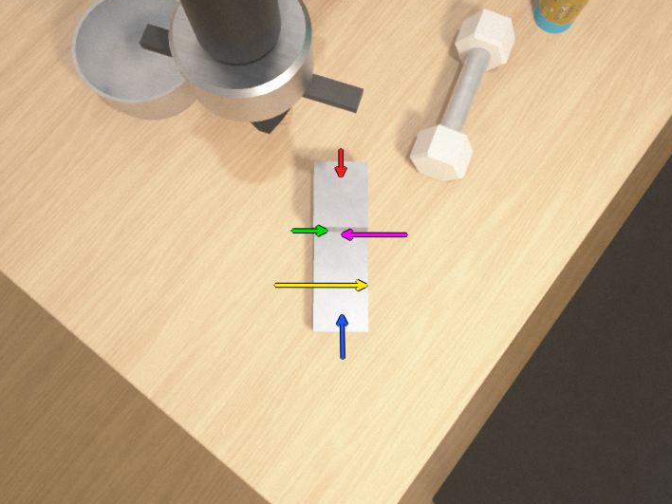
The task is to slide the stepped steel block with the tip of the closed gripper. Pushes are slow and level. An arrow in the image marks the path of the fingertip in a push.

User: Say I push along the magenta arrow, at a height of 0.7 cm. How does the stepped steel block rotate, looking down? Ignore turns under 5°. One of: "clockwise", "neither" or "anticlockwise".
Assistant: neither

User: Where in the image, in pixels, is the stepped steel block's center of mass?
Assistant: (340, 233)

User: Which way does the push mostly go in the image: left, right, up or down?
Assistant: left
